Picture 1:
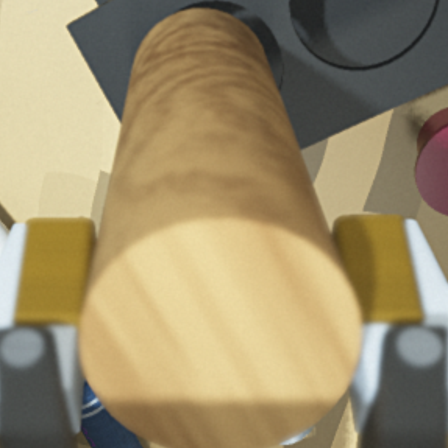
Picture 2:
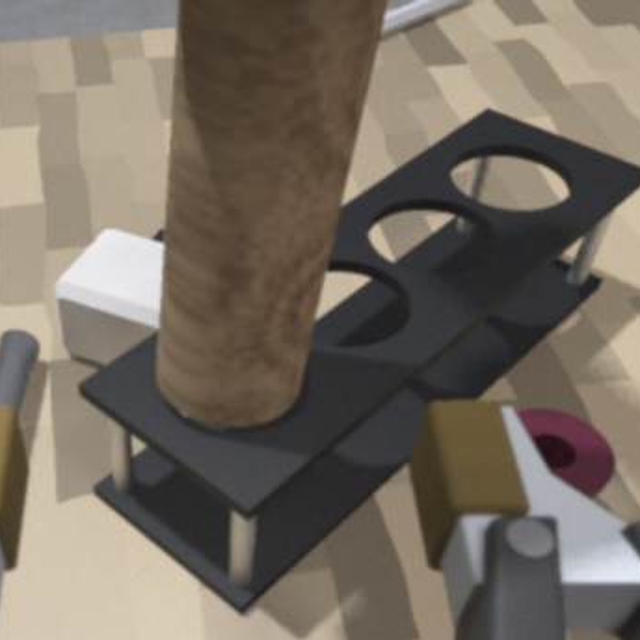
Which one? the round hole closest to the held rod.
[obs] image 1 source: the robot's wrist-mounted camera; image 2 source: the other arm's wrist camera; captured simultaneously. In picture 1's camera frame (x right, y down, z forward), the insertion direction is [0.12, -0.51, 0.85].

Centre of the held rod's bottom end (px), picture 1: (199, 79)
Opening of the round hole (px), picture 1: (213, 72)
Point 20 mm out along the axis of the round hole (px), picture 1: (207, 99)
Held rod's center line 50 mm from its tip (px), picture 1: (205, 159)
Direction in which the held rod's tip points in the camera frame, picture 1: [0.03, -0.50, 0.86]
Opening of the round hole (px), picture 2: (238, 379)
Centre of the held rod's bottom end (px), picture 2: (228, 375)
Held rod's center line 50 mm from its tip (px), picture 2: (261, 137)
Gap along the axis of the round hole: 2.6 mm
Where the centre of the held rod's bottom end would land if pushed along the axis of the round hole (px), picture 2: (227, 385)
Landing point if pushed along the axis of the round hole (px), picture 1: (200, 76)

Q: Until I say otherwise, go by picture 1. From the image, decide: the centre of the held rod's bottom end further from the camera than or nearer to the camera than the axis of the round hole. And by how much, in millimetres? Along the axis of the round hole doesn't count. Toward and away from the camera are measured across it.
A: Further, 1.3 mm

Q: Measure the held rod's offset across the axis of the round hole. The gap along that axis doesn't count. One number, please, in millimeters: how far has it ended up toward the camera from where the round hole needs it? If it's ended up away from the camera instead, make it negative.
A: -1.3 mm

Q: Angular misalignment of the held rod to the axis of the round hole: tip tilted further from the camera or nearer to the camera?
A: Further

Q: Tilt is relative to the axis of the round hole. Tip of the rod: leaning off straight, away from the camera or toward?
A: Away

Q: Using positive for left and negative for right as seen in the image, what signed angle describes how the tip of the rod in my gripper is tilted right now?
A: 5°

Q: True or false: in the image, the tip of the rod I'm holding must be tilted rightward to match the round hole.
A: True
